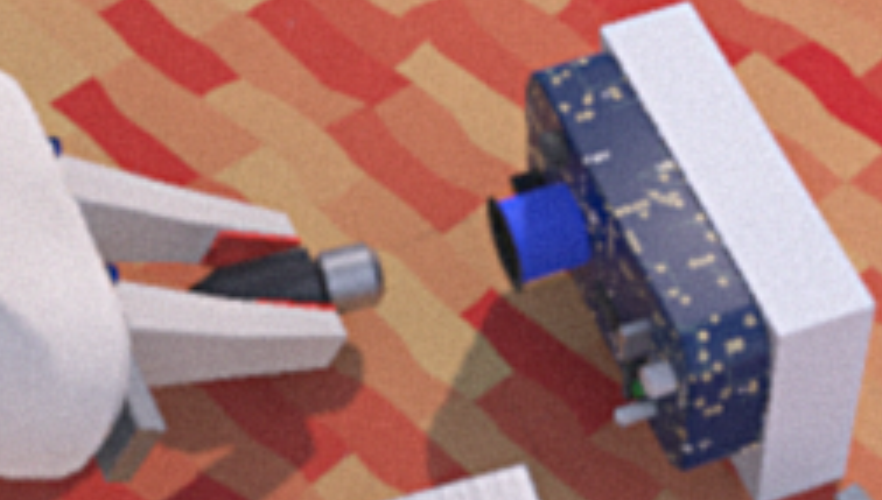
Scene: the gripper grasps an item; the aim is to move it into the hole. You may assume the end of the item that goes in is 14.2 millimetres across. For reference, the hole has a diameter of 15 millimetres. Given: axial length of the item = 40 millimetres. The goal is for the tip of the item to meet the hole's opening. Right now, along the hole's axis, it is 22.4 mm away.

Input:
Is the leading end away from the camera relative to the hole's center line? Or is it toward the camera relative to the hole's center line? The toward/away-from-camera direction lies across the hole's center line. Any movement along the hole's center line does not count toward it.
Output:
Away
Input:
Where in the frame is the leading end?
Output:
[380, 271]
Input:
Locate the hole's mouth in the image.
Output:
[505, 244]
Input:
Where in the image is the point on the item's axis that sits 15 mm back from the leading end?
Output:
[310, 287]
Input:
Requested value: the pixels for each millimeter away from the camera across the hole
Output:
1.1
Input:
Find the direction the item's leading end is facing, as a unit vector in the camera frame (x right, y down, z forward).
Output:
[0.96, -0.23, 0.18]
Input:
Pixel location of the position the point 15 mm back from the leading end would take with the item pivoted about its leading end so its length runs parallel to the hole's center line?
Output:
[312, 292]
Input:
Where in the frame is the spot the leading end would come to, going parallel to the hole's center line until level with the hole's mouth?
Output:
[479, 240]
